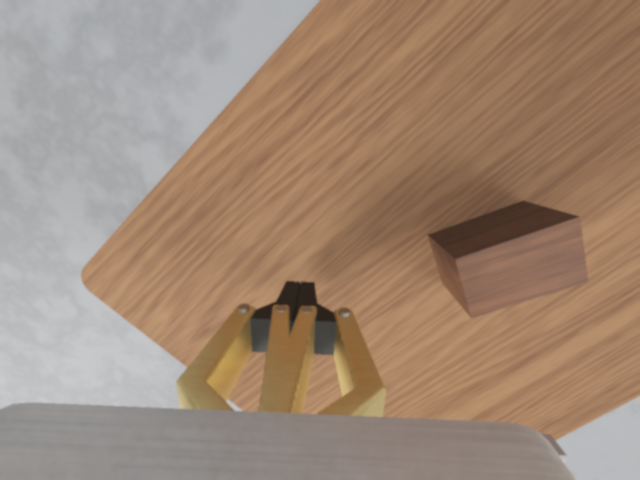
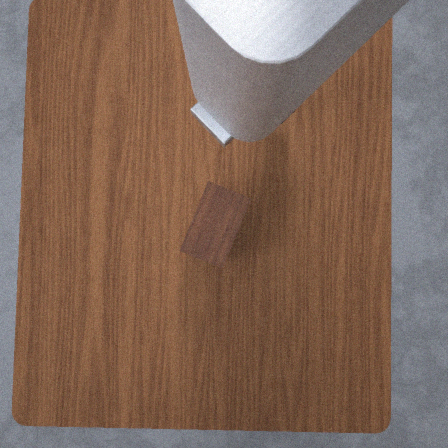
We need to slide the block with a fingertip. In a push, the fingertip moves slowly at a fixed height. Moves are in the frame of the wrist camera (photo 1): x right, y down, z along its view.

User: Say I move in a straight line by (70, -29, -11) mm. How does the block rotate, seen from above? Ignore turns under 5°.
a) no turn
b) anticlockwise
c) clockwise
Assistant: c
